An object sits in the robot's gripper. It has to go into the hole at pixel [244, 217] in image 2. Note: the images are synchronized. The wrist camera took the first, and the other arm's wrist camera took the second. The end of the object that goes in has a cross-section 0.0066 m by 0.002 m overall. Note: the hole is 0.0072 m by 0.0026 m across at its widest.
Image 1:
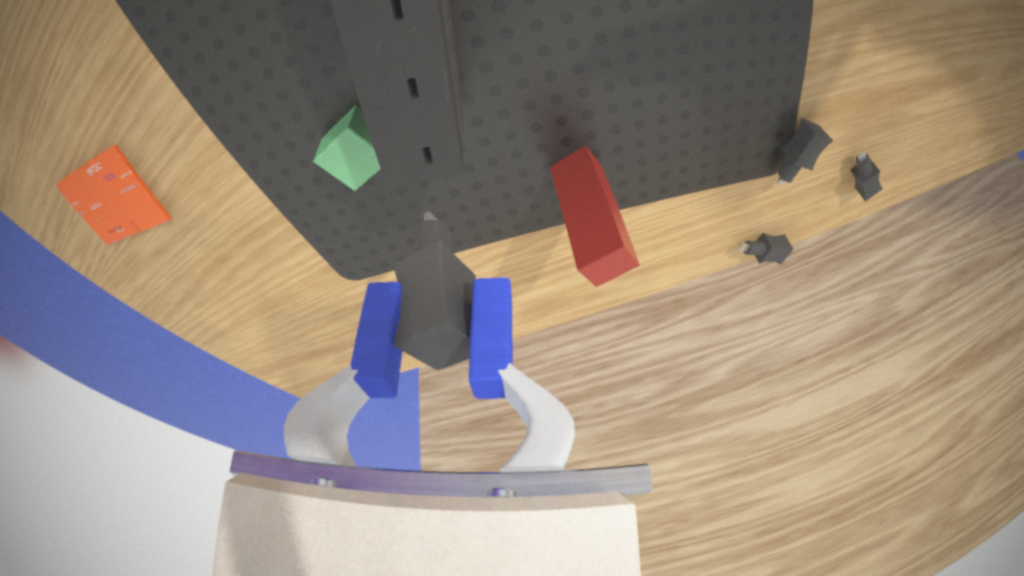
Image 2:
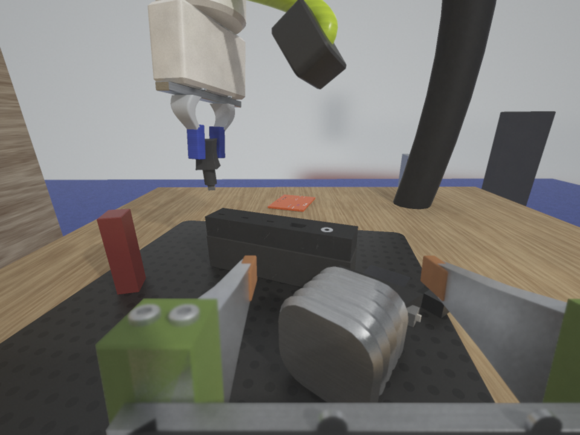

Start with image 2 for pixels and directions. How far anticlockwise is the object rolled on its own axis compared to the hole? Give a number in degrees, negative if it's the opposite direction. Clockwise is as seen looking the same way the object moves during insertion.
23
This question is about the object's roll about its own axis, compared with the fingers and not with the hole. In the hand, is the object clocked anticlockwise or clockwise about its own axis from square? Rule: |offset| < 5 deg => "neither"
Anticlockwise
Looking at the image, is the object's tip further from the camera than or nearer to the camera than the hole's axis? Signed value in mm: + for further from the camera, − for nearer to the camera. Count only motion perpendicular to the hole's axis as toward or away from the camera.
19
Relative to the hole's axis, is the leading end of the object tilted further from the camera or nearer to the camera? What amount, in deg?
Further, 3 deg
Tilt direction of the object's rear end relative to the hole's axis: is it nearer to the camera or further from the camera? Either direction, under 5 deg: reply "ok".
ok
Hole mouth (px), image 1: (413, 88)
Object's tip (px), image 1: (432, 218)
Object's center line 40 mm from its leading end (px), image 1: (440, 330)
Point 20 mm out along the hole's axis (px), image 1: (407, 122)
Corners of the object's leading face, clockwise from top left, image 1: (423, 213), (428, 210), (440, 223), (435, 225)
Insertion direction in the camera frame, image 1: [-0.11, -0.81, 0.58]
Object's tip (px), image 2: (211, 190)
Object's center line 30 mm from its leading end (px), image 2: (206, 157)
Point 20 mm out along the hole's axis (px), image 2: (243, 196)
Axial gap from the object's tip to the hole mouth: 23 mm
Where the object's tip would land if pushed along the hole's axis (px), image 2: (214, 213)
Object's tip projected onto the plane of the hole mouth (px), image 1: (433, 171)
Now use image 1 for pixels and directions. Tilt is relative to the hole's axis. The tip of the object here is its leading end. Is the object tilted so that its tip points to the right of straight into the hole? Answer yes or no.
no
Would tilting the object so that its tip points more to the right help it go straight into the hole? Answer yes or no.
yes
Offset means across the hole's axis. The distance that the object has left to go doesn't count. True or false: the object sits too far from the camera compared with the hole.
True
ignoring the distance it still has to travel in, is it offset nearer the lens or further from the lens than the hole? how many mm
further from the lens, 32 mm
